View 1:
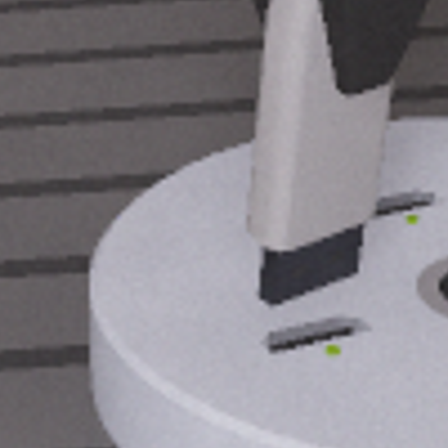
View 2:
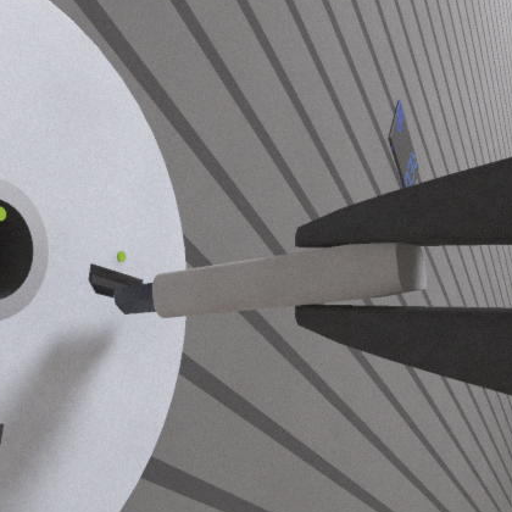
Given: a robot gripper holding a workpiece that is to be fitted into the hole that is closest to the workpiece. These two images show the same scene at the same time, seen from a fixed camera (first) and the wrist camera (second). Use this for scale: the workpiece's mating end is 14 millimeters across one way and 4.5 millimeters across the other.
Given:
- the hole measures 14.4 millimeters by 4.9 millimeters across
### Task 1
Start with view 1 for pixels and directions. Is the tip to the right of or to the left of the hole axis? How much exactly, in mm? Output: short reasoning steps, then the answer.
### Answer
Tip at (303, 283), hole at (313, 332)
Gap along the axis ≈ 5.9 mm
Pushed straight in, it lands at (302, 323)
Its miss has a component of 11.4 px to the left
Scale that way ≈ 7.94 px/mm
Offset = 11.4 / 7.94 = 1.4 mm
Final answer: Left, 1.4 mm

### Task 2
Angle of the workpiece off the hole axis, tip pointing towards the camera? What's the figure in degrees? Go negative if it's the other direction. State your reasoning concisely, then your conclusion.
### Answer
Tip at (303, 283)
30 mm back along its center line: (327, 76)
If it were straight, that would be at (310, 64)
The difference has a component of 9.8 px nearer to the camera
At about 3.35 px/mm, that's 9.8 / 3.35 = 2.9 mm
Its rear end leans asin(2.9 / 30) = 6° that way, so its tip points further from the camera
Final answer: -6

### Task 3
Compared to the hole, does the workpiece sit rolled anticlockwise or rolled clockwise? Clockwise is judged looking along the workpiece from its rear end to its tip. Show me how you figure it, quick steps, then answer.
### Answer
Across its tip, its midline runs from (260, 300) to (346, 266)
Matched to the hole, that would run from (253, 294) to (352, 272)
So it's rolled about 12° anticlockwise
Final answer: Anticlockwise

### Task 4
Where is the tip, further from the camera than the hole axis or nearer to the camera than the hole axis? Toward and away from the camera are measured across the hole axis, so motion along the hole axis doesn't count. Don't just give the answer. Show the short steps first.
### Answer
View 1: tip at (303, 283), hole at (313, 332)
View 2: tip at (140, 300), hole at (116, 285)
Let g be the gap along the axis, d the offset away from view 1's camera, and s the offset to the right in view 1
s ≈ -1.4 mm
In view 1 it looks 6.2 mm out along the axis: 0.86 g + 0.5 d = 6.2
In view 2 it looks 4.2 mm out along the axis: 0.74 g - 0.43 d - 0.52 s = 4.2
Solving: g = 6.0 mm, d = 2.2 mm
Final answer: Further

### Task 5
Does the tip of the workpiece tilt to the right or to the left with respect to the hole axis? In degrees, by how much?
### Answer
Left, 4°

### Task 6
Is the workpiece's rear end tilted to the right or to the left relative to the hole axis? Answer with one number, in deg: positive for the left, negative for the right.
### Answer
-4
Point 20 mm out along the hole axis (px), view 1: (318, 191)
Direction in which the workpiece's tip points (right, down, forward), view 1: [0.00, 0.81, 0.59]
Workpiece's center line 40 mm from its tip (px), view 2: (368, 272)
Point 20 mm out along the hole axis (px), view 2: (209, 286)
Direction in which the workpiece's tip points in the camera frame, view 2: [-0.82, 0.12, 0.56]
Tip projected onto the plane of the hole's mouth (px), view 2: (115, 299)
